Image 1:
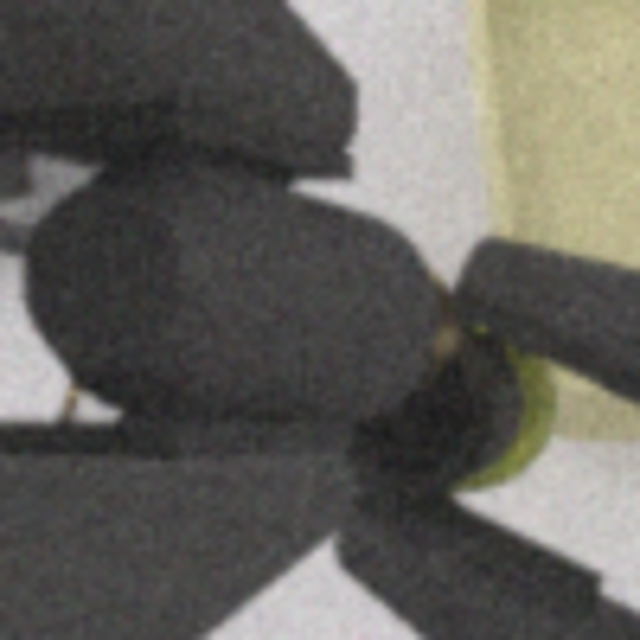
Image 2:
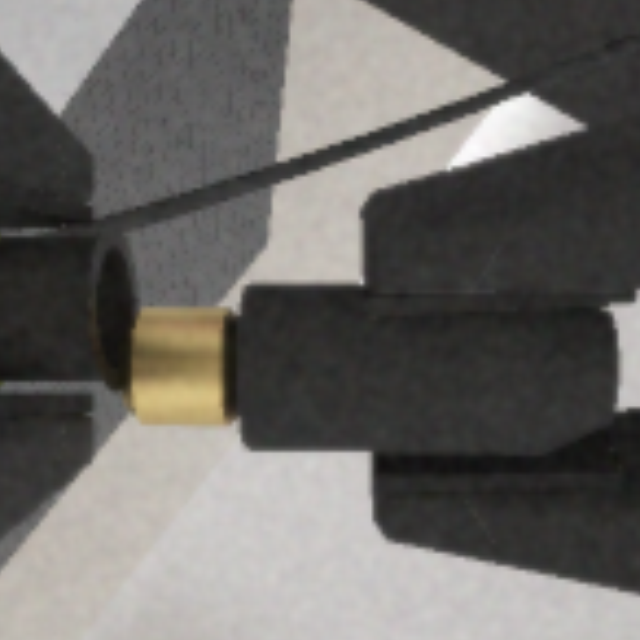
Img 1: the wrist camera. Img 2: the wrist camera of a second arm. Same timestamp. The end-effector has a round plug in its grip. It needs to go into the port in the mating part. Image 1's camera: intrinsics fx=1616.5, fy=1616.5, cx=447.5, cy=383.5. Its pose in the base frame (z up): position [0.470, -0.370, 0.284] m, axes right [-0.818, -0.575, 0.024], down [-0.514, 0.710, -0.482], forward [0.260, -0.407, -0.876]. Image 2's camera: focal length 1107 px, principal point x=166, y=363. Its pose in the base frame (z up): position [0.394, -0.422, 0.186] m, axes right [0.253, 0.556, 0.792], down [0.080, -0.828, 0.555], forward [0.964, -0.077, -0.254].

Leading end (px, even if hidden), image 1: x=399, y=326
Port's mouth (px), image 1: x=402, y=404
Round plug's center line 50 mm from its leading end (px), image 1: x=122, y=278
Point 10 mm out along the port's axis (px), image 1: x=366, y=405
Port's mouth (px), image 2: x=115, y=307
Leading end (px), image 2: x=127, y=366
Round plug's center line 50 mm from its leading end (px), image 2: x=580, y=367
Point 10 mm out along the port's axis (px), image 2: x=201, y=306
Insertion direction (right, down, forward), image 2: [-0.97, 0.00, 0.25]
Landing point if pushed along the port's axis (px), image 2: x=124, y=366
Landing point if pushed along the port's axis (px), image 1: x=400, y=326

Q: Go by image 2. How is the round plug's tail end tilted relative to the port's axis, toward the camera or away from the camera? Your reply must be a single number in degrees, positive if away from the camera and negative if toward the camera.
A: 3

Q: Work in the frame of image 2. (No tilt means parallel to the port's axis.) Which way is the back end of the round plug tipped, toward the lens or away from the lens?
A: Away from the lens

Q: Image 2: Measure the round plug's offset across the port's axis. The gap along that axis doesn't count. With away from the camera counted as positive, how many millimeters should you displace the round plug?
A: -3.3 mm

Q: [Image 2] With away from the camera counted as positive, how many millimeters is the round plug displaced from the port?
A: 3.3 mm

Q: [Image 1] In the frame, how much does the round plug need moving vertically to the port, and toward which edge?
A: 7.5 mm, toward the bottom edge

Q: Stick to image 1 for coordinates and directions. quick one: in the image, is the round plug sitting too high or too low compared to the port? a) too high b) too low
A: a
